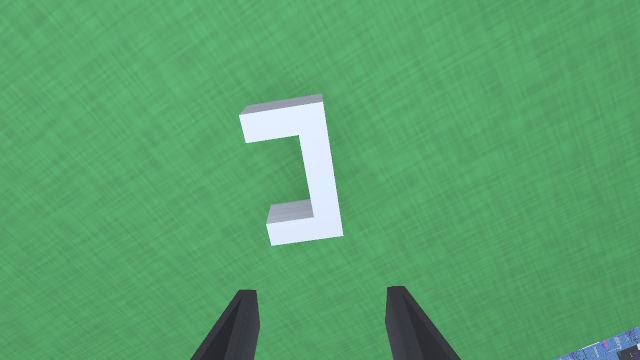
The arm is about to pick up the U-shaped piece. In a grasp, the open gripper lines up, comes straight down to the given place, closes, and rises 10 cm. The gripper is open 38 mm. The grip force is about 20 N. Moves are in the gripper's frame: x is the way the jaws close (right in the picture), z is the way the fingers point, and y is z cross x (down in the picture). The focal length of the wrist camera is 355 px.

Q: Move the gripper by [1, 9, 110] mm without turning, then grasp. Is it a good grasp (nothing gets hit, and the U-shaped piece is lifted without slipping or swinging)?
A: No

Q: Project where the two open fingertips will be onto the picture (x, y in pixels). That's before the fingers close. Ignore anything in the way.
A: [289, 184] and [353, 183]

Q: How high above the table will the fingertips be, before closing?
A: 37 mm

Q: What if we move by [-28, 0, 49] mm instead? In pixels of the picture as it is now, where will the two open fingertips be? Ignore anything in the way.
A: [209, 226] and [299, 224]

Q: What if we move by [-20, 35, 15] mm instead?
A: [220, 351] and [321, 349]

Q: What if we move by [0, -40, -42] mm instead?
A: [190, 307] and [453, 301]

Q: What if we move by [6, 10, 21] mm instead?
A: [284, 286] and [389, 283]

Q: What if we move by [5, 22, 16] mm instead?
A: [283, 323] and [388, 321]

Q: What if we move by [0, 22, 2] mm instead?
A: [265, 355] and [380, 352]

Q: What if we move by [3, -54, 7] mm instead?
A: [255, 124] and [402, 121]
